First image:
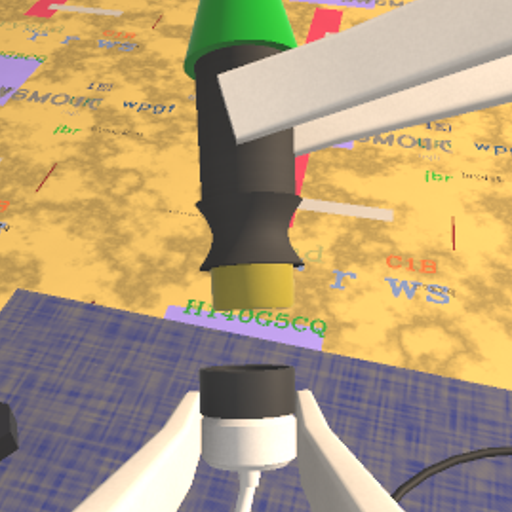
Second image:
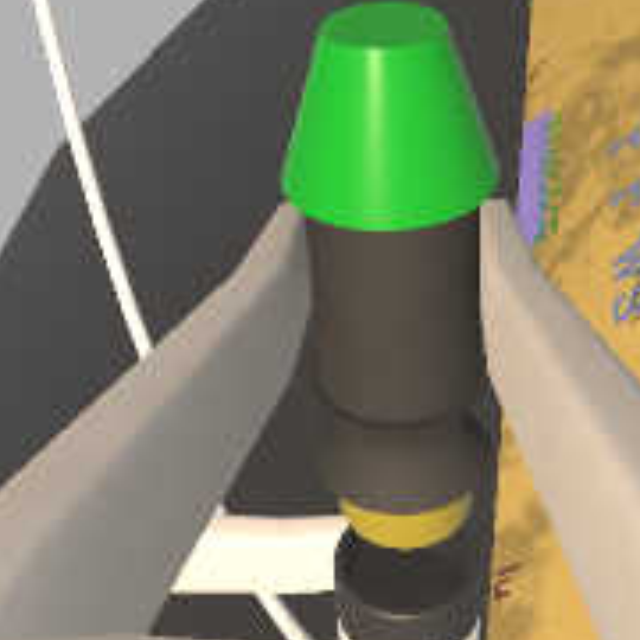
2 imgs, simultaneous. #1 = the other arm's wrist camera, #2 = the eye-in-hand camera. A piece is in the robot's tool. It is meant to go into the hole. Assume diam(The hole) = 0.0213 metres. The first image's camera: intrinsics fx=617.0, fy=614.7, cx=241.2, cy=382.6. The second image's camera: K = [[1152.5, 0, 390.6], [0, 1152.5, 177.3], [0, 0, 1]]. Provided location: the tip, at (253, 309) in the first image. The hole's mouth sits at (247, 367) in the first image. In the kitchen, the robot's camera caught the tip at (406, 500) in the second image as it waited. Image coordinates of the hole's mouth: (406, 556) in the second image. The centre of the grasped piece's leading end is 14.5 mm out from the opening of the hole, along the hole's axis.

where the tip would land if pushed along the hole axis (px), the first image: (254, 367)
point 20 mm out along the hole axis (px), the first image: (245, 286)
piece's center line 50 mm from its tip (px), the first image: (244, 98)
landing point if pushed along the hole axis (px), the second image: (408, 565)
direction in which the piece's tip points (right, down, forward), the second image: [0.04, 0.87, 0.49]
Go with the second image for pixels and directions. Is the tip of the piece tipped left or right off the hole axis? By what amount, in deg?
right, 1°
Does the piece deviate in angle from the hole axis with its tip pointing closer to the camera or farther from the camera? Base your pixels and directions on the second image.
closer
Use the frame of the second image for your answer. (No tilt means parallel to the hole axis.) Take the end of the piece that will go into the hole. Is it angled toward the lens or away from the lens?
Toward the lens
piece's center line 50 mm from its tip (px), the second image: (392, 222)
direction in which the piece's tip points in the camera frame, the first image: [0.05, 0.99, 0.11]
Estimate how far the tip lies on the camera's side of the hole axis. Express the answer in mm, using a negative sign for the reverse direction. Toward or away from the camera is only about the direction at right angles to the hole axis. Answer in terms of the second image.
+1.9
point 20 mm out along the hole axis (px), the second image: (403, 465)
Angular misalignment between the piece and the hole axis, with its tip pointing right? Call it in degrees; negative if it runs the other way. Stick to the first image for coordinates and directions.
+1
